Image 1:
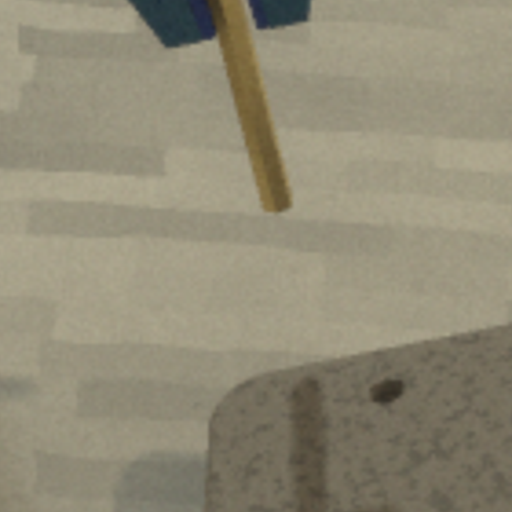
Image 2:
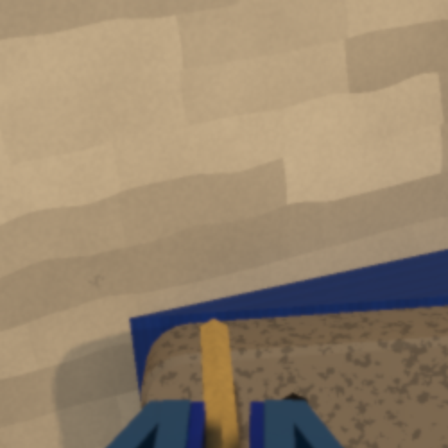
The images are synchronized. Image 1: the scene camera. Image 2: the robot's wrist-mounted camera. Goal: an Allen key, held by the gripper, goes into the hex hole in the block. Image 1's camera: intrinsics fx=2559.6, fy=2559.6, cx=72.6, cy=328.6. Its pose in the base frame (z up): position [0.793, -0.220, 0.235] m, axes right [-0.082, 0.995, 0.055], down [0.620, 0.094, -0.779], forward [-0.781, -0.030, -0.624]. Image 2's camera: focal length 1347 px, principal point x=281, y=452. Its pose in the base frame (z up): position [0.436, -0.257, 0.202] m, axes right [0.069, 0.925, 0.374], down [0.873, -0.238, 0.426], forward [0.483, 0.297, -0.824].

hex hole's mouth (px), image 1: x=386, y=391
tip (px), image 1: x=278, y=205
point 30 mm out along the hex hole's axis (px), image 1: x=328, y=211
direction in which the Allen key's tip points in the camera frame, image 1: [0.25, 0.77, 0.59]
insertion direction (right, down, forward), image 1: [0.31, 0.76, 0.57]
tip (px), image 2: x=214, y=332
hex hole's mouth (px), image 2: x=293, y=407
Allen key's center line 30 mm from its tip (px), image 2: x=221, y=431
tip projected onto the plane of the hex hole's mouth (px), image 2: x=217, y=286
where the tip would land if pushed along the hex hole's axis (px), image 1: x=312, y=305

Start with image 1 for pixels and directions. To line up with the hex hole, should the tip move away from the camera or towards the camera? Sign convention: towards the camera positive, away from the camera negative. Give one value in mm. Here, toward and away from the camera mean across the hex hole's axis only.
+23

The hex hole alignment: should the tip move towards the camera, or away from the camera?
towards

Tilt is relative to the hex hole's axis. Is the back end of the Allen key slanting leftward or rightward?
It slants rightward.

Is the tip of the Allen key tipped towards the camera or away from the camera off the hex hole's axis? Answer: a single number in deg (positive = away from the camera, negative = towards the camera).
+1

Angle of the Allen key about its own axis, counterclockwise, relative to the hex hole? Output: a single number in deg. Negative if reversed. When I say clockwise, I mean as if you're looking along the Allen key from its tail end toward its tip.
-4

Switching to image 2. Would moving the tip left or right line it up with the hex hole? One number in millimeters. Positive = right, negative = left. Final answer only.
+12
